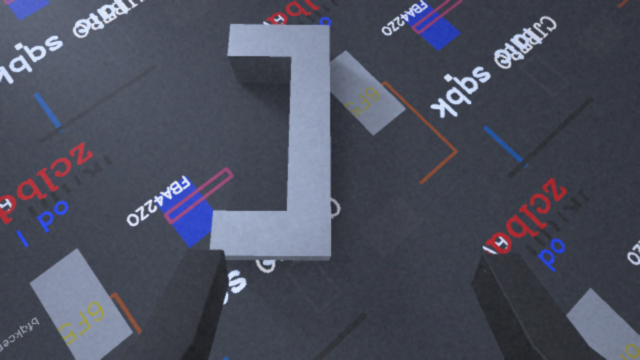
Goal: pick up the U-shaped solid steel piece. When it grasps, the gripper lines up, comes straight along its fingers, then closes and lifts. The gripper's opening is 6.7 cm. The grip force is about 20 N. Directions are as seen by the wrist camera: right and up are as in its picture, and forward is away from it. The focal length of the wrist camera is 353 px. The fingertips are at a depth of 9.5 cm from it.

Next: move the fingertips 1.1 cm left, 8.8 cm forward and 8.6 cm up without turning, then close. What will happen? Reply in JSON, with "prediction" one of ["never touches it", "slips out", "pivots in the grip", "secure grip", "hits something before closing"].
{"prediction": "never touches it"}

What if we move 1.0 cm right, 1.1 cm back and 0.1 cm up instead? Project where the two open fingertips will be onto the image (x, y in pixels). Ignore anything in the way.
[256, 272] and [540, 276]

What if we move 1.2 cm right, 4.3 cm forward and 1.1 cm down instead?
[287, 268] and [459, 270]

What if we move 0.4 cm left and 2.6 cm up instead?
[212, 168] and [462, 172]
